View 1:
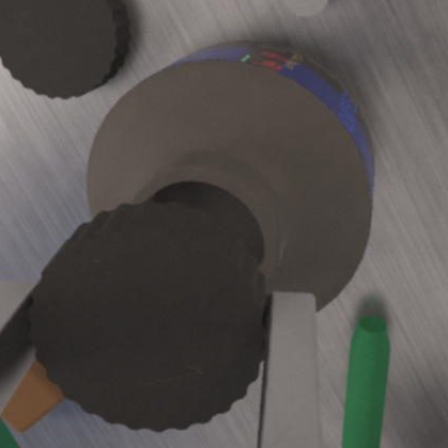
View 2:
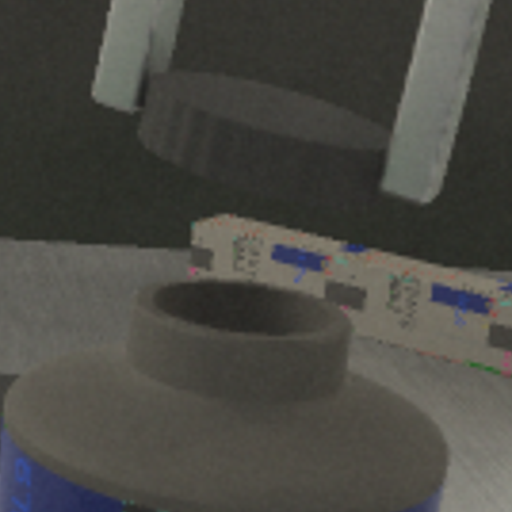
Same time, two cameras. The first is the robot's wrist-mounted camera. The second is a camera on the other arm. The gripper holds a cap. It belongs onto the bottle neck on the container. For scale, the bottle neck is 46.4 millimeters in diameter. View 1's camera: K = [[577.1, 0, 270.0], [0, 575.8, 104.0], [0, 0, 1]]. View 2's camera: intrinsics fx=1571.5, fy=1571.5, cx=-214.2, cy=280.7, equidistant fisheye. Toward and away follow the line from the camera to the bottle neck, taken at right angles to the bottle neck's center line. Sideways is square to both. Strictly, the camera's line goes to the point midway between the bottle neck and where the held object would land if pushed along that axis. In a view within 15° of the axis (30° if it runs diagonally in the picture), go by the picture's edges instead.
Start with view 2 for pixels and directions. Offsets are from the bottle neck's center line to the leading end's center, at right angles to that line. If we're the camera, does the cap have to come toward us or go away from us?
toward us
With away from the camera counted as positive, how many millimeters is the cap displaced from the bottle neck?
1.1 mm
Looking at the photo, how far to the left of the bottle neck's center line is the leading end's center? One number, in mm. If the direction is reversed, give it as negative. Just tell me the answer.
-0.3
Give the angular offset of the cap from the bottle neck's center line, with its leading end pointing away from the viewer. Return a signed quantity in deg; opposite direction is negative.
2
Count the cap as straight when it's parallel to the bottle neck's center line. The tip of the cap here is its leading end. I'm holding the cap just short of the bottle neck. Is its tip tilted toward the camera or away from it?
Away from the camera.
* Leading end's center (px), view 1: (159, 301)
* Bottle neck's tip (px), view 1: (198, 243)
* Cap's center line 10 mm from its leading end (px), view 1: (148, 329)
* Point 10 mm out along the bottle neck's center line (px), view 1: (187, 261)
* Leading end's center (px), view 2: (260, 164)
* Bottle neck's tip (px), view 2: (242, 307)
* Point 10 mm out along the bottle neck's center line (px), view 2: (248, 259)
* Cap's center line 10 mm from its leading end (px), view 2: (272, 117)
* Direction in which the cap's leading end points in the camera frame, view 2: [-0.16, 0.92, 0.35]
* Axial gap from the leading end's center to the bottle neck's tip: 29.5 mm
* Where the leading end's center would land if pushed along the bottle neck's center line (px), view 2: (244, 305)
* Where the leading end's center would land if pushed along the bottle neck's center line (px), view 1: (198, 239)
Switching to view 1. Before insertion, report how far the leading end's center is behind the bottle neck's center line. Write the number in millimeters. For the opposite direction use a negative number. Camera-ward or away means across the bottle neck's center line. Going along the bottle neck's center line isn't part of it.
-1.1
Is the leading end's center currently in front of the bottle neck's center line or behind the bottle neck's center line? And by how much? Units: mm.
In front, 1.1 mm
